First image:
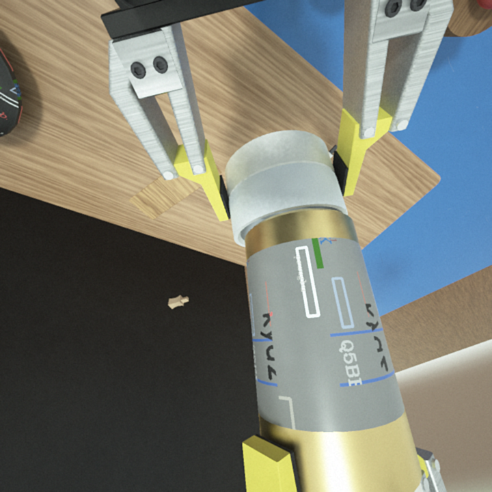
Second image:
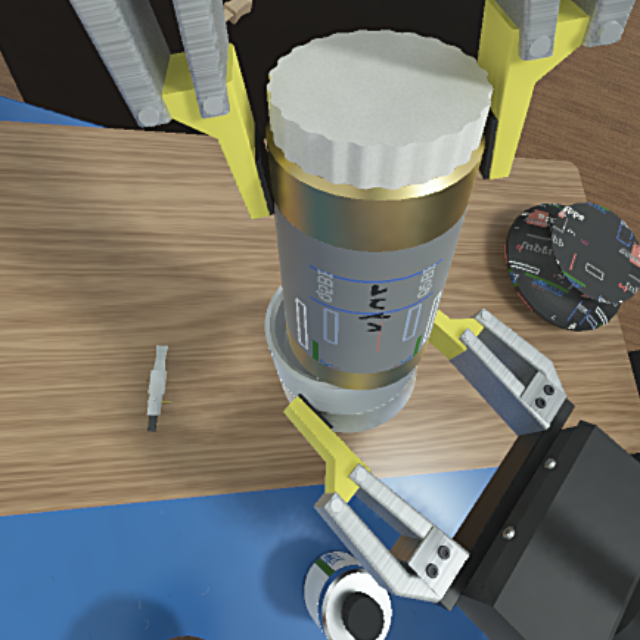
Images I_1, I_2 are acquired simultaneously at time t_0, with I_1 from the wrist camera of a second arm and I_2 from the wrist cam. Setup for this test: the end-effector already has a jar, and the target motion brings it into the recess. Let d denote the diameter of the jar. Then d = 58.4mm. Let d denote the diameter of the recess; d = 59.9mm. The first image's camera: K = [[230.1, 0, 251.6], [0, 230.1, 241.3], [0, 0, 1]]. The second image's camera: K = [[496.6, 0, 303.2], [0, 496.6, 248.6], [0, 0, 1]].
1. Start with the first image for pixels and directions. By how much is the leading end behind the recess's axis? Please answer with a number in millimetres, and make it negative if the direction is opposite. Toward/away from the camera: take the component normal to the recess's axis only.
-11

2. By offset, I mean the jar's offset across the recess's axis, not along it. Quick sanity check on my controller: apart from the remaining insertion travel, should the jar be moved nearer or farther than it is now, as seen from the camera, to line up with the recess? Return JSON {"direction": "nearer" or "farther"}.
{"direction": "farther"}

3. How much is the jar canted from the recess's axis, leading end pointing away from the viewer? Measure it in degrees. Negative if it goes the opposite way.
4

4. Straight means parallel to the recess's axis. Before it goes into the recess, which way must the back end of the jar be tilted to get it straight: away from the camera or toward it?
The back end must be tilted 4° away from the camera.

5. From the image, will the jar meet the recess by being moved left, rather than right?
Yes

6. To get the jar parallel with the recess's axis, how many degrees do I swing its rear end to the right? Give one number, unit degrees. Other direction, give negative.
3

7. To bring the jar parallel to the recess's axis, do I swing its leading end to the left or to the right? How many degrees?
Left, 3°
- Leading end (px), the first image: (296, 232)
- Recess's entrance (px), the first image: (289, 231)
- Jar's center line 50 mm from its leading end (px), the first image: (313, 328)
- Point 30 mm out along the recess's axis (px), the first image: (300, 279)
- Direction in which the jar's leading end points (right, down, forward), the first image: [-0.09, -0.93, 0.36]
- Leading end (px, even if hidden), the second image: (356, 327)
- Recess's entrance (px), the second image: (340, 317)
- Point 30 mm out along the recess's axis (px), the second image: (335, 274)
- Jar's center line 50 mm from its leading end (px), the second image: (363, 246)
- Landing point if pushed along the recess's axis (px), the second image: (357, 334)
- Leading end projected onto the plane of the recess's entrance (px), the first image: (294, 223)

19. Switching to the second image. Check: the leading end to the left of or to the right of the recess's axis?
Right
